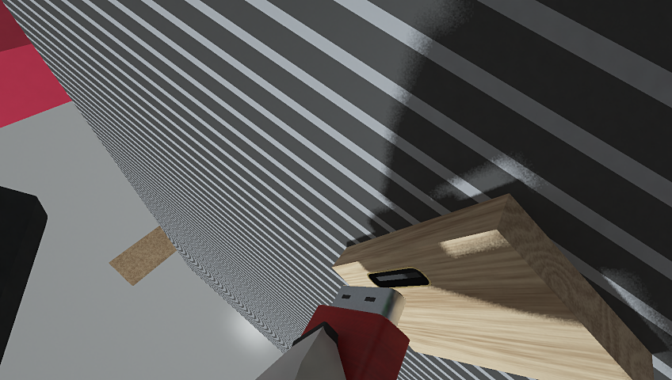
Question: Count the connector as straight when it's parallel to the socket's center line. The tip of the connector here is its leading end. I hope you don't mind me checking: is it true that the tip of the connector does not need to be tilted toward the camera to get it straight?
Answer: Yes
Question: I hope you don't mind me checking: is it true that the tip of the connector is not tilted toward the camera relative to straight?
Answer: No
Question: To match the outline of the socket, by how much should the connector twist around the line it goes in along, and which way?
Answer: Anticlockwise, 7°.
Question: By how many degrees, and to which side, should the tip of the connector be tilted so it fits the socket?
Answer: 6° to the right
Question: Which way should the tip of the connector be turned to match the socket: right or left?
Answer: Right
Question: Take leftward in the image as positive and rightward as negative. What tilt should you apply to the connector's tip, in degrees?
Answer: -6°
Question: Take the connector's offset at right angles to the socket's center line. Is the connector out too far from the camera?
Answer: No
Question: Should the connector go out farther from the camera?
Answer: Yes
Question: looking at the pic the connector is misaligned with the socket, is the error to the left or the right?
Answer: to the left
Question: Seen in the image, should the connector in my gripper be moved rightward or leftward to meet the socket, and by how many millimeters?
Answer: Rightward, 4 mm
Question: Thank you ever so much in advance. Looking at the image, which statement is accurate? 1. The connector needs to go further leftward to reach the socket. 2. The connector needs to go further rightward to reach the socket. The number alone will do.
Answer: 2
